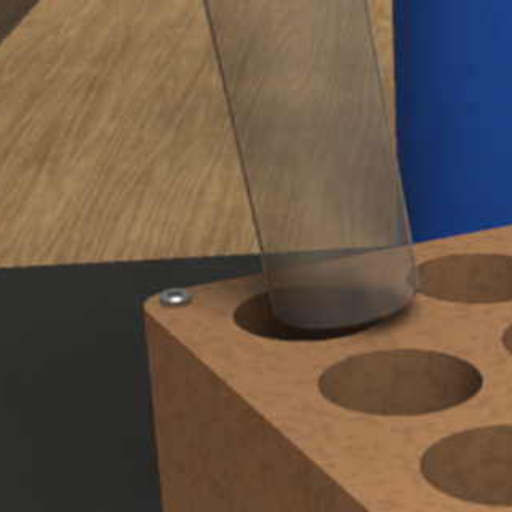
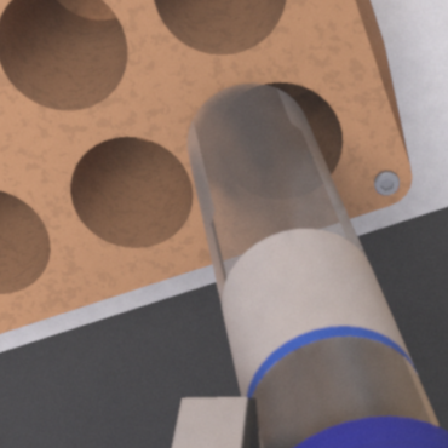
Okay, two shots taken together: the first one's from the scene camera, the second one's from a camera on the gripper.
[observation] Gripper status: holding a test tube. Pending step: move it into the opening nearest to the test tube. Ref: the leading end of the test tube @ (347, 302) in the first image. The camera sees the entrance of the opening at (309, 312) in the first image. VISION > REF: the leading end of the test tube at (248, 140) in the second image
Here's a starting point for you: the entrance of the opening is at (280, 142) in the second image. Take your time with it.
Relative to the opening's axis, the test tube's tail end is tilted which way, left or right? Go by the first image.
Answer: Left
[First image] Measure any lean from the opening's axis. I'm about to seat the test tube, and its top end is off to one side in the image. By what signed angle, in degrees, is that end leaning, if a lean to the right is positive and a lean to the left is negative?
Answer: -9°
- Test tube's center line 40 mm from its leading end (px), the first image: (299, 66)
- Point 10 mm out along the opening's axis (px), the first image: (306, 255)
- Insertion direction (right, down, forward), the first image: [-0.01, 0.90, 0.43]
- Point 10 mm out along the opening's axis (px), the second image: (280, 163)
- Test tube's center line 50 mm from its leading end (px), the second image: (288, 264)
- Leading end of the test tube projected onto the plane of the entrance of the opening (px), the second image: (248, 136)
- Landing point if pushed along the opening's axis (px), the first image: (348, 312)
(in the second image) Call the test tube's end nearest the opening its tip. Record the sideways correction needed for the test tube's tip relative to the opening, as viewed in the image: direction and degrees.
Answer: Right, 9°
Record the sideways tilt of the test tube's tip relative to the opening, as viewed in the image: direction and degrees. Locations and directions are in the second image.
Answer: Left, 9°
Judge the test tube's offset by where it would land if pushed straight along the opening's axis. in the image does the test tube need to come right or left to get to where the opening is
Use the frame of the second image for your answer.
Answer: right
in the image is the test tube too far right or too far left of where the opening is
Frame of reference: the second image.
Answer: too far left
